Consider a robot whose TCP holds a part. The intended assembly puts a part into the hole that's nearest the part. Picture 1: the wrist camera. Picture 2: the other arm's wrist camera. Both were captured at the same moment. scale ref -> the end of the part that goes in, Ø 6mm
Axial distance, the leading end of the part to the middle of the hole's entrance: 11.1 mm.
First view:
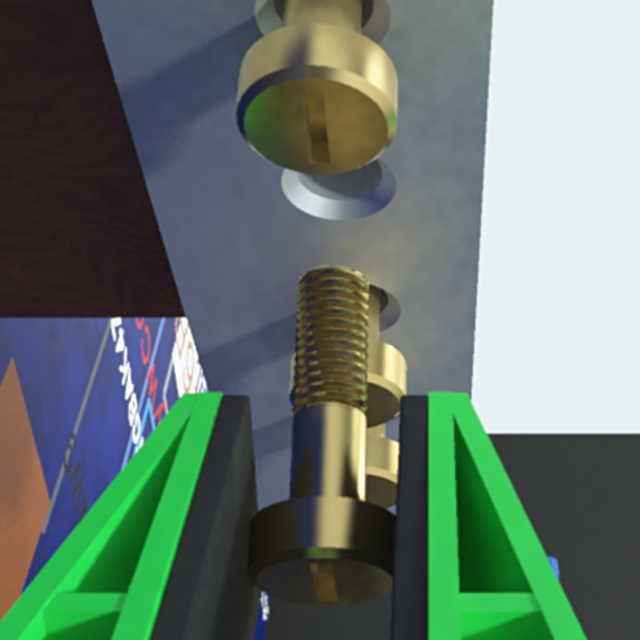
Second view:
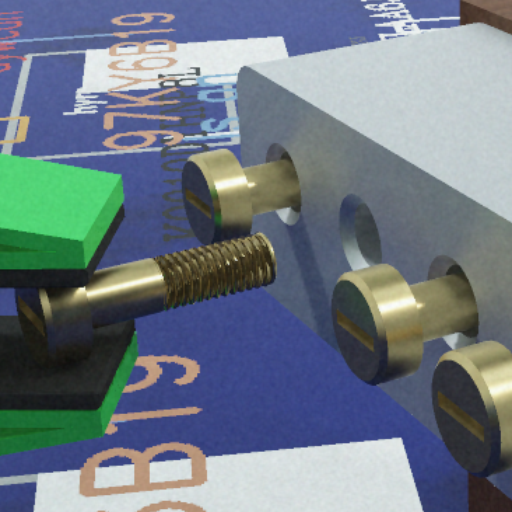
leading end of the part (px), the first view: (333, 283)
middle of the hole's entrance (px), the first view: (339, 185)
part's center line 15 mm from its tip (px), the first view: (328, 443)
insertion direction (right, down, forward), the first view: [0.00, -0.87, 0.50]
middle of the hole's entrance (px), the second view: (359, 238)
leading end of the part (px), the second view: (265, 258)
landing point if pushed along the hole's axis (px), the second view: (356, 236)
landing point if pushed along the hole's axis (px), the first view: (338, 179)
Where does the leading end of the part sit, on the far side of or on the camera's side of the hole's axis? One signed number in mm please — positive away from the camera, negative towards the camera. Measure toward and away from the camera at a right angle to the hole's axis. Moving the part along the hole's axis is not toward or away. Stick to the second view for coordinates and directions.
+0.8
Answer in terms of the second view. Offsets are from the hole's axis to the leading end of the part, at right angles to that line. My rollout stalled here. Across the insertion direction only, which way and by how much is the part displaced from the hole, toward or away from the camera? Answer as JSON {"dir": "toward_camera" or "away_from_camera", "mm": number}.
{"dir": "away_from_camera", "mm": 0.8}
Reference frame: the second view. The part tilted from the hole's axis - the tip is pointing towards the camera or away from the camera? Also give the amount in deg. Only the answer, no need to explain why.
1° away
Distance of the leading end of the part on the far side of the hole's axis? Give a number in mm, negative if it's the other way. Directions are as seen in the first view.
-0.8
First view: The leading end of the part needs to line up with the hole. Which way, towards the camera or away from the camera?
away
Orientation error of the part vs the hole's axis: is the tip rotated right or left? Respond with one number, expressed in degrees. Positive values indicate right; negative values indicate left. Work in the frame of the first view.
-1
